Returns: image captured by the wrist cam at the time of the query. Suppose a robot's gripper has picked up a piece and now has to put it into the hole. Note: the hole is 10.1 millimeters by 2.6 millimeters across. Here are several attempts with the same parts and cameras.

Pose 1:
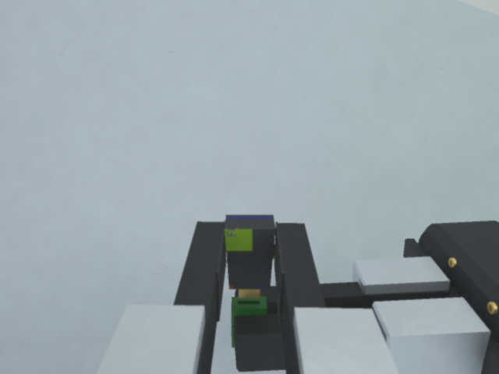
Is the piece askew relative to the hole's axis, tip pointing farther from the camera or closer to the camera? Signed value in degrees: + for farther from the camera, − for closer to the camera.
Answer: +0.1

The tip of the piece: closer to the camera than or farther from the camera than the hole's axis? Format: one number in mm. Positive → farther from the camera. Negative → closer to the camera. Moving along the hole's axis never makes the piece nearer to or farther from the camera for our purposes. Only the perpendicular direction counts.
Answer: -0.1

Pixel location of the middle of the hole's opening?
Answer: [248, 302]

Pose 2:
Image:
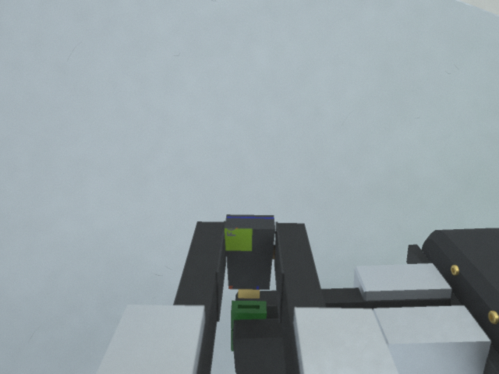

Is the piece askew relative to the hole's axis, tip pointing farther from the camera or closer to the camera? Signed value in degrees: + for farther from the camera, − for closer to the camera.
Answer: 0.0

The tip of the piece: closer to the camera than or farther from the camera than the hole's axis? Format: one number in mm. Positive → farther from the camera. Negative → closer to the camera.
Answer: 0.0

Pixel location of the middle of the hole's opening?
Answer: [248, 306]
